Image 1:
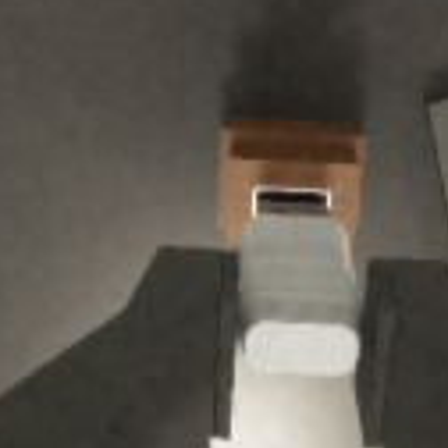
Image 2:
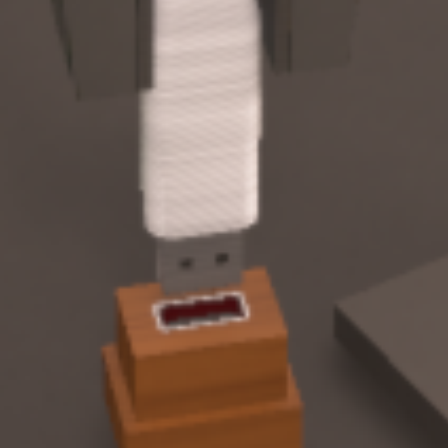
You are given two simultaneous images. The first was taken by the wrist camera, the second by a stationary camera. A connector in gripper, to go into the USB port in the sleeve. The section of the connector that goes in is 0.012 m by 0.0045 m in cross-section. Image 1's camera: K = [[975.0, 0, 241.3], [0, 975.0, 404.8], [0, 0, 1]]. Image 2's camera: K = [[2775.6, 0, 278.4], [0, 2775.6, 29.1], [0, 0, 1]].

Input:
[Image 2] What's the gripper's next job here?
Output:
It's lined up and straight, so guide it straight in.
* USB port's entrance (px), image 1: (291, 204)
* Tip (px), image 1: (291, 215)
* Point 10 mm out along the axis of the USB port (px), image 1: (292, 222)
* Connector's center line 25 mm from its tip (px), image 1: (295, 266)
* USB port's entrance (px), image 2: (201, 311)
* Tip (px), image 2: (200, 280)
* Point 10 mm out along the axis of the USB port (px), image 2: (200, 260)
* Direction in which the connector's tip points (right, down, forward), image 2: [-0.01, 0.81, 0.59]
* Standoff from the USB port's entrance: 6 mm
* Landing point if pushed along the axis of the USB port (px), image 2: (200, 311)
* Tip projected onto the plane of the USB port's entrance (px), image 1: (291, 204)
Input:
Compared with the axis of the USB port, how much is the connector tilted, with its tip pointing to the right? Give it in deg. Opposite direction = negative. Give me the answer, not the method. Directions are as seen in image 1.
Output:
0
